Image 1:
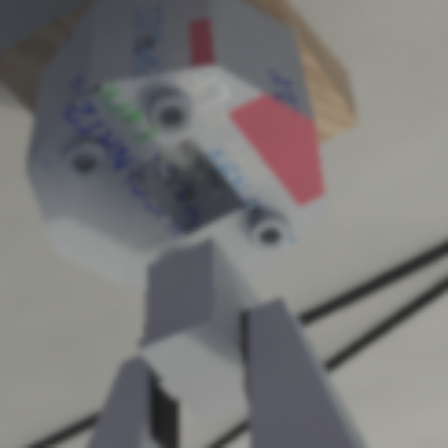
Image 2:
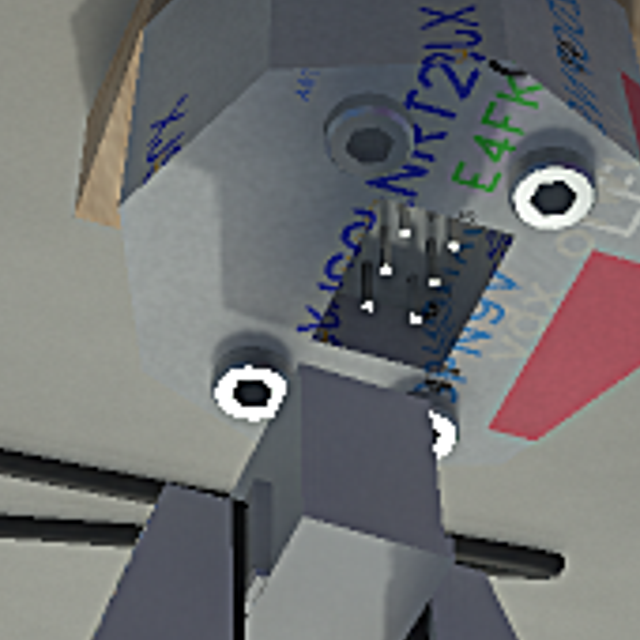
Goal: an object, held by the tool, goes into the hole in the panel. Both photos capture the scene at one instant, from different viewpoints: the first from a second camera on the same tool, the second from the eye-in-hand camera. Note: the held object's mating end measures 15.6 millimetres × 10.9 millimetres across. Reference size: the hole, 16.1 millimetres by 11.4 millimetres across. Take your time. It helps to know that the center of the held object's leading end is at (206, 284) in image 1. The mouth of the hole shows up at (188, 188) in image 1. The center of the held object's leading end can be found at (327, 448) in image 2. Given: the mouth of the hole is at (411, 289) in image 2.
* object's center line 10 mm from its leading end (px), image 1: (207, 335)
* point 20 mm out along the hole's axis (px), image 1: (192, 287)
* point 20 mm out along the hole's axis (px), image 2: (423, 477)
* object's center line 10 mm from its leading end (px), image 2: (330, 543)
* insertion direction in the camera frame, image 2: [0.02, -0.57, 0.82]
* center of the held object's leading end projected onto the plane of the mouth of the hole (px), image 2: (326, 362)
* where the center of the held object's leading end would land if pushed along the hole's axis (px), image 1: (203, 238)

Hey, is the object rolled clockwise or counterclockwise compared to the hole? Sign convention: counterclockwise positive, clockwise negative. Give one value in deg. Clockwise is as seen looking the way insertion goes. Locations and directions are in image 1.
-2

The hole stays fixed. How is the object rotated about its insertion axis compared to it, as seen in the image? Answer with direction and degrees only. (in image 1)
clockwise 2 degrees

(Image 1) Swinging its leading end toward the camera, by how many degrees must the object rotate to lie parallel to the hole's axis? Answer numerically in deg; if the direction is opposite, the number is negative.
3

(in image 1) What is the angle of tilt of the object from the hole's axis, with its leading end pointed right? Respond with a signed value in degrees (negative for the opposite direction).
2

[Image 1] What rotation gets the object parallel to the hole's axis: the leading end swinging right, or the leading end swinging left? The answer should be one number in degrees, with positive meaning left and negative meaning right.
2

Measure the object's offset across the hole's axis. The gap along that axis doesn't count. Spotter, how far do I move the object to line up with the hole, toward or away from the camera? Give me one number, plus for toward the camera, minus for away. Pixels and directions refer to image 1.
+10.6 mm

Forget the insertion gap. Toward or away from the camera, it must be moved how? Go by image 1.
Toward the camera

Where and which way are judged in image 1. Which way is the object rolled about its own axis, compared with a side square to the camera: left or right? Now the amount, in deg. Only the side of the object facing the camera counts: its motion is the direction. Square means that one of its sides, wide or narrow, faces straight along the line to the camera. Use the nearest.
left, 29°

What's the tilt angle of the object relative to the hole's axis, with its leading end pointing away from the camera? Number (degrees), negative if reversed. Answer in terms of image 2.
3
